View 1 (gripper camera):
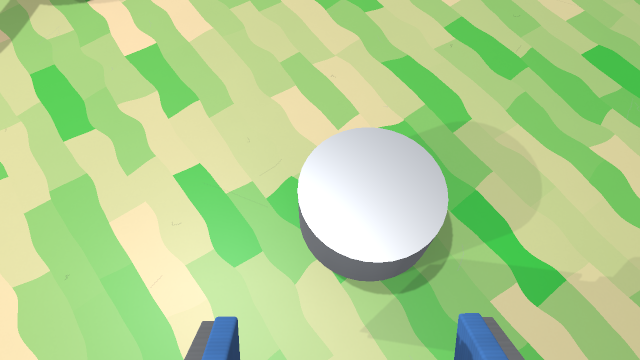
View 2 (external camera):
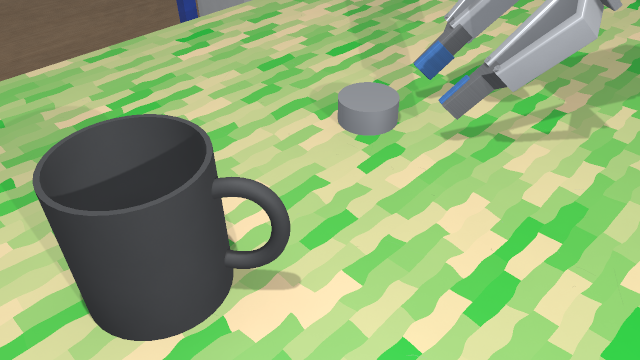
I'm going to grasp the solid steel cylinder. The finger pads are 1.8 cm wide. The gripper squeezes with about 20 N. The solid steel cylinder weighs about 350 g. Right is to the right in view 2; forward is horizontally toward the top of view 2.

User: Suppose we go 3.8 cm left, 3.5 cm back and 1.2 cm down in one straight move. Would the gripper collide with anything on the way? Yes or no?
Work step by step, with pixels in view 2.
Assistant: Path of the gripper's tip: (433, 89) to (390, 126)
Height above the table: 2.9 cm to 1.7 cm
After 3.3 cm, a finger hits the solid steel cylinder at (397, 93).
Answer: Yes
